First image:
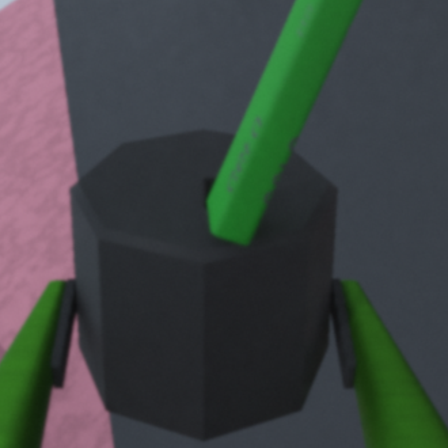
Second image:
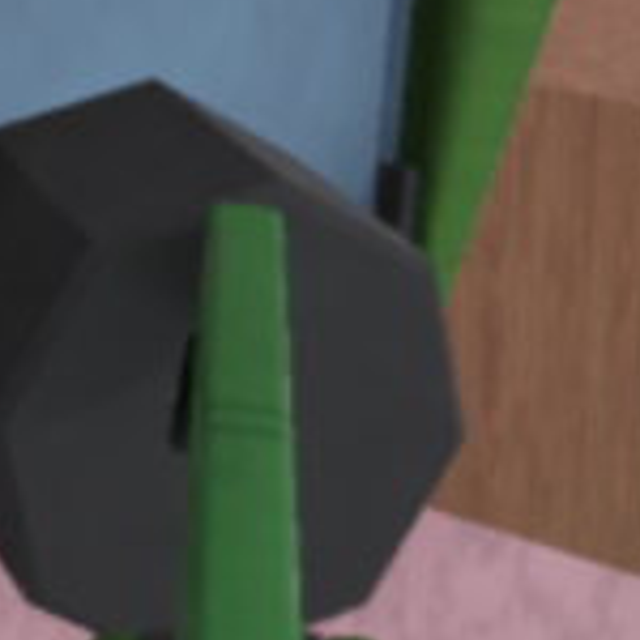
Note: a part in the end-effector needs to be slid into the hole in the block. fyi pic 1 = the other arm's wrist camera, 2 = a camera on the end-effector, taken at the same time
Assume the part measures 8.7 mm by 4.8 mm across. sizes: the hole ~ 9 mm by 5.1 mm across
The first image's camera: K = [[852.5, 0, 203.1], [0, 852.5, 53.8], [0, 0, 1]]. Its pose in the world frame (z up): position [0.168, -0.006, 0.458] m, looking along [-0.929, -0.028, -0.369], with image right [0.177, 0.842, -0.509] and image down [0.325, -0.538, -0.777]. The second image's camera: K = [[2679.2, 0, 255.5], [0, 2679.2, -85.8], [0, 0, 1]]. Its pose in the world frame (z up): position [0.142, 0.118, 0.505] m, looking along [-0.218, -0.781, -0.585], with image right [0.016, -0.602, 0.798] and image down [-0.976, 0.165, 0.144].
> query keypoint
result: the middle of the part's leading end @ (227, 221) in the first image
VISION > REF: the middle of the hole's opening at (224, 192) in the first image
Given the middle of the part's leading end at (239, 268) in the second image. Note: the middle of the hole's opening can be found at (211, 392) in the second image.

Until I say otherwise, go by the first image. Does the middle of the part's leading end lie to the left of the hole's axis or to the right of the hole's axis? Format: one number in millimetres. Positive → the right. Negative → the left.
0
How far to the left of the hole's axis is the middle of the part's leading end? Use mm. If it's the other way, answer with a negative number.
0
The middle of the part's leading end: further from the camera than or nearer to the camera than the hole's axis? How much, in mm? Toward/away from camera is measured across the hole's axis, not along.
Nearer, 9 mm
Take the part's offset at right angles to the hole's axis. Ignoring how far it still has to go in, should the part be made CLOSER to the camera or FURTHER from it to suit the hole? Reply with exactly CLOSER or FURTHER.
FURTHER
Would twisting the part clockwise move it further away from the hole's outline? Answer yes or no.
No
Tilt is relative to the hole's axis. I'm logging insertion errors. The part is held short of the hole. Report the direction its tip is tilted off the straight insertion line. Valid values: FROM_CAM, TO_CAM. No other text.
TO_CAM
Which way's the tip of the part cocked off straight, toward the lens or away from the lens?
Toward
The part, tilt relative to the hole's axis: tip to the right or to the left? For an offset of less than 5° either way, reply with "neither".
Left
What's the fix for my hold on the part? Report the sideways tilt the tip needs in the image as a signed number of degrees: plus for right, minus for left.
21.7°
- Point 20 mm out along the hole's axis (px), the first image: (225, 48)
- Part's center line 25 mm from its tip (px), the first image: (311, 37)
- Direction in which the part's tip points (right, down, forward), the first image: [-0.37, 0.89, 0.28]
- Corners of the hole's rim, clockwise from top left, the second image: (189, 327), (257, 331), (233, 455), (165, 453)
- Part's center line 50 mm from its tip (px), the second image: (236, 587)
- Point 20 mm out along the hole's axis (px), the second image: (328, 513)
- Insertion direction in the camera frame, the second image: [-0.37, -0.21, 0.90]
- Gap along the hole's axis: 1 mm
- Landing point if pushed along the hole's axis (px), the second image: (233, 262)
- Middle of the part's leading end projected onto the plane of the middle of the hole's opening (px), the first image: (227, 229)
